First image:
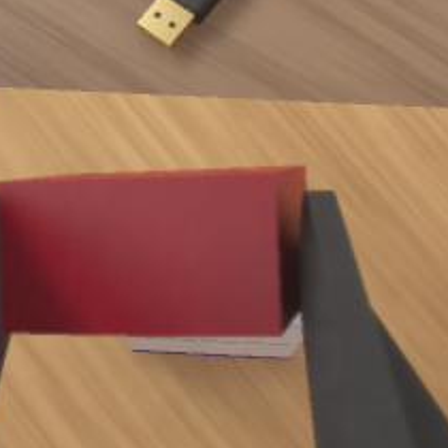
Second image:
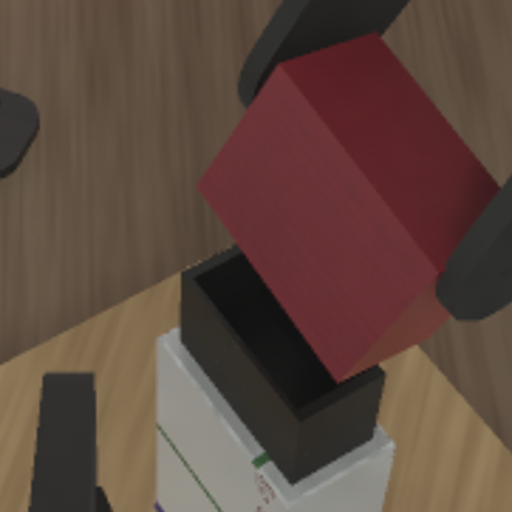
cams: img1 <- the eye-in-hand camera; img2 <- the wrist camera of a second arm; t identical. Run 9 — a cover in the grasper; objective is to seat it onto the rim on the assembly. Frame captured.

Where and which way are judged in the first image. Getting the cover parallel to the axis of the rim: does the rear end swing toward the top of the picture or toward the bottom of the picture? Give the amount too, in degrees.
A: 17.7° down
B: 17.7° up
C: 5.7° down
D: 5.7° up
B

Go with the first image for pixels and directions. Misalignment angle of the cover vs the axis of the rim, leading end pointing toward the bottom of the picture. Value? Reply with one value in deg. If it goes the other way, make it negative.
-17.7

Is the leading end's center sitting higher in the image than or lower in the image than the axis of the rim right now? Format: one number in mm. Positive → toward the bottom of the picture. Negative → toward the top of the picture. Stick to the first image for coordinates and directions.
+2

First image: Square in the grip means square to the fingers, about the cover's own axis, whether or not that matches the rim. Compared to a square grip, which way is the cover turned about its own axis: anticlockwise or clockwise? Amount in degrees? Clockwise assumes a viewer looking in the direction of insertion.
1.9° anticlockwise

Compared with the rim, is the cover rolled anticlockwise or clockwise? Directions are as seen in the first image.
anticlockwise

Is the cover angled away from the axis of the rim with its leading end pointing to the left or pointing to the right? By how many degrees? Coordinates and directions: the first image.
12.2° right

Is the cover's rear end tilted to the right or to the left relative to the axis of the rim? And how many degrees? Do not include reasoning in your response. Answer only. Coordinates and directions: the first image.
12.2° left

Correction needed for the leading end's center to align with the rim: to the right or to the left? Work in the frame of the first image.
right

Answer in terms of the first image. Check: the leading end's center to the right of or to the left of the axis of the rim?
left

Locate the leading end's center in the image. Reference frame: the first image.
(189, 234)

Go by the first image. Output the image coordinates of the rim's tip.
(210, 245)

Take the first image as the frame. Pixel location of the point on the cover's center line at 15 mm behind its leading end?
(162, 245)

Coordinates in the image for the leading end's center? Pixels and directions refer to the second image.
(311, 263)

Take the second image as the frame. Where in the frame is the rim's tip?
(281, 321)

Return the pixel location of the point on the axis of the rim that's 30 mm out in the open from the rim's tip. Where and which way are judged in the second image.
(294, 202)

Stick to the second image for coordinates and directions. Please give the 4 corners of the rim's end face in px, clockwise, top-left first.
(181, 272), (264, 229), (386, 373), (299, 422)

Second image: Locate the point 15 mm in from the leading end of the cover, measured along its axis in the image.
(358, 204)

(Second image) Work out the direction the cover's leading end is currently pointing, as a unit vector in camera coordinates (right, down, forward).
[-0.36, 0.57, 0.74]

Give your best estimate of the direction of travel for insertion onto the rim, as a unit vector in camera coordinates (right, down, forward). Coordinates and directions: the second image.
[0.02, 0.61, 0.79]

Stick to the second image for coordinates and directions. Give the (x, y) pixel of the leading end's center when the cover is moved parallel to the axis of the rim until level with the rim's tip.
(303, 328)

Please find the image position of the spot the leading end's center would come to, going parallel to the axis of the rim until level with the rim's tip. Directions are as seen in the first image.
(192, 256)
